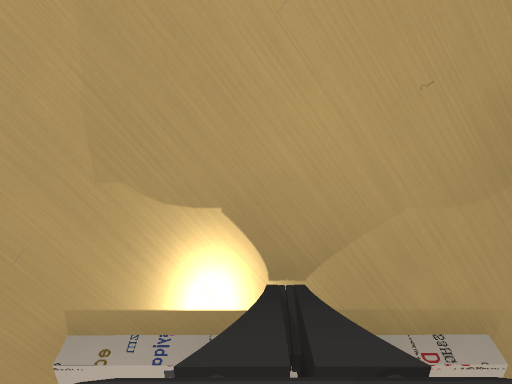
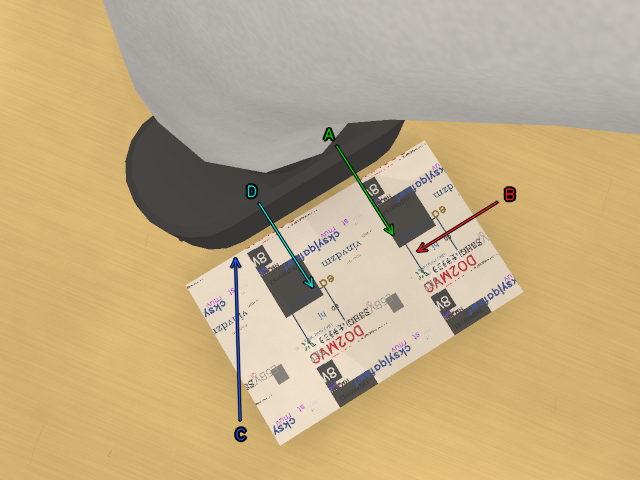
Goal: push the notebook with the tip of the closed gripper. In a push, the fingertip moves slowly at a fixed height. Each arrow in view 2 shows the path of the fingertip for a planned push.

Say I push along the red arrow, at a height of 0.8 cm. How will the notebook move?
It slides along with almost no turn.
